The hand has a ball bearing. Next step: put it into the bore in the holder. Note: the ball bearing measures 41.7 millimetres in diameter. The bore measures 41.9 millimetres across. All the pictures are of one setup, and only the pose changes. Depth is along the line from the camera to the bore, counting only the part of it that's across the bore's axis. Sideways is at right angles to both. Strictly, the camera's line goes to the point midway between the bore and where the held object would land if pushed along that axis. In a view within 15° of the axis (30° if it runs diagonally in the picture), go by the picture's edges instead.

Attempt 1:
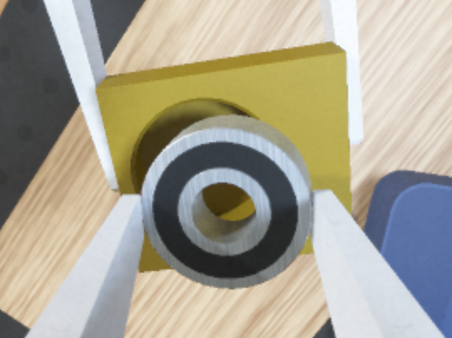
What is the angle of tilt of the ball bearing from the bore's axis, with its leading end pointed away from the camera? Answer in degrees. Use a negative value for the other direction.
5

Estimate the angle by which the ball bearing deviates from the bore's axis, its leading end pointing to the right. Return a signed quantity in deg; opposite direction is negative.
8
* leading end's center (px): (231, 193)
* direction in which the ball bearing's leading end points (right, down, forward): [0.19, -0.38, 0.91]

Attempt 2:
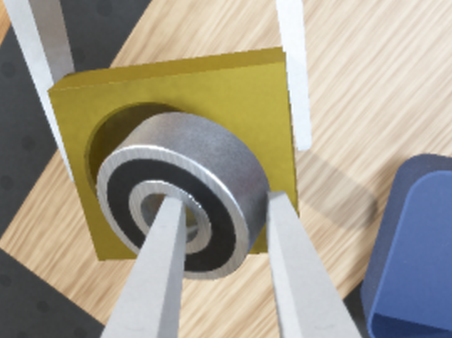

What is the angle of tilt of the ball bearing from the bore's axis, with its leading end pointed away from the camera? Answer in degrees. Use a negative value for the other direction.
-17

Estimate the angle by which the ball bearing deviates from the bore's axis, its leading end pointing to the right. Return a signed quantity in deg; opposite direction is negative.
12
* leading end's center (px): (195, 183)
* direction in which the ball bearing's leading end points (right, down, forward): [0.44, -0.62, 0.65]

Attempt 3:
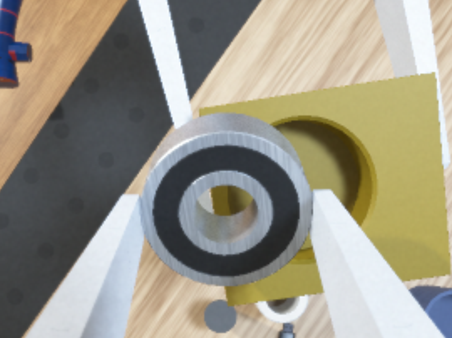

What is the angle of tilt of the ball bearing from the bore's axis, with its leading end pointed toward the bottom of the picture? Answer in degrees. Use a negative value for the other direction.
-18

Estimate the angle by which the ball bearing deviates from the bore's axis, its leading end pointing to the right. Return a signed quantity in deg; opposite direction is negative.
2
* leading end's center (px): (225, 189)
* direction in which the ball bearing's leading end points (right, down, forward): [0.05, -0.46, 0.89]

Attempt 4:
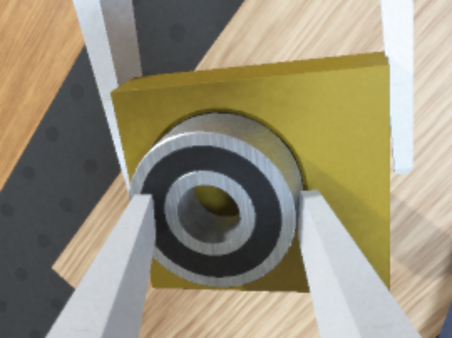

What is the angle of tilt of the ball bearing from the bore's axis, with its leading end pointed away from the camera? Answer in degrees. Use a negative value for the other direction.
0

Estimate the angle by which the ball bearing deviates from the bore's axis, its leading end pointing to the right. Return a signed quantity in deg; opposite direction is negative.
0
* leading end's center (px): (223, 190)
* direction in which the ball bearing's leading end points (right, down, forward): [0.28, -0.45, 0.85]

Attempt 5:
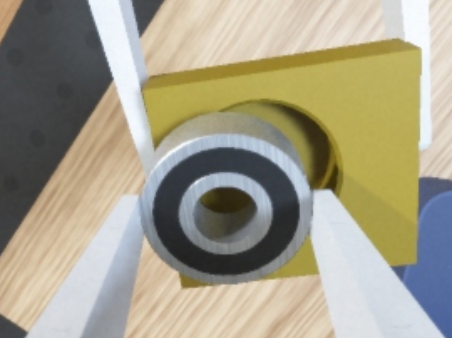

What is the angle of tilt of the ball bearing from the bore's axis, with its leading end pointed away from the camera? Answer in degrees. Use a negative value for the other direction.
-3

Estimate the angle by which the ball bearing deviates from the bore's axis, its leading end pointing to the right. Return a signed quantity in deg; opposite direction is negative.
0
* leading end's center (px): (225, 187)
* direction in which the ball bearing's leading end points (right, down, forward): [0.05, -0.50, 0.86]

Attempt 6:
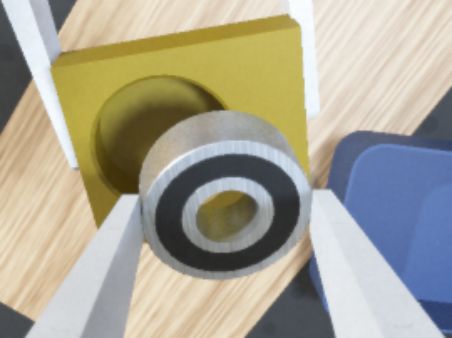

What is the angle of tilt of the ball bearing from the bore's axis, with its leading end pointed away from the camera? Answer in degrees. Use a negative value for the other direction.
-6

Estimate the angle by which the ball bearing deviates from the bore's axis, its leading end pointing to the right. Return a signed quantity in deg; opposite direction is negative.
-5
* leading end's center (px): (218, 183)
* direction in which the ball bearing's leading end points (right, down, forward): [-0.11, -0.60, 0.79]

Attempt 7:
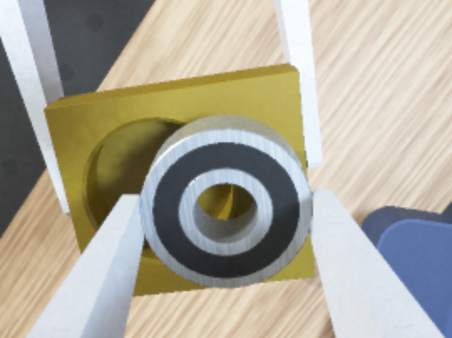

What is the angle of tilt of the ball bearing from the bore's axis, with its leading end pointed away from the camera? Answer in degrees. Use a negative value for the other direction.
0

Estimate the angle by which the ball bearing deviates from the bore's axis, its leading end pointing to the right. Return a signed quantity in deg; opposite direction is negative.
0
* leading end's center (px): (225, 192)
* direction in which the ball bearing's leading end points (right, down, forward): [0.05, -0.39, 0.92]

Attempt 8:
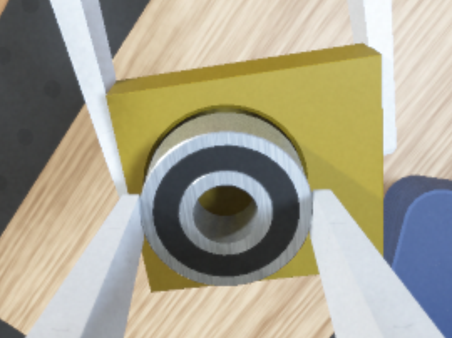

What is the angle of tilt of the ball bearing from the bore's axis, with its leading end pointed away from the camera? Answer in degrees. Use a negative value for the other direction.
0

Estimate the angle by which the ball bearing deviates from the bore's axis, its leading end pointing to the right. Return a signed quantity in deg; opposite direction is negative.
0
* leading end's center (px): (225, 189)
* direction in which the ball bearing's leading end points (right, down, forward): [0.05, -0.46, 0.89]
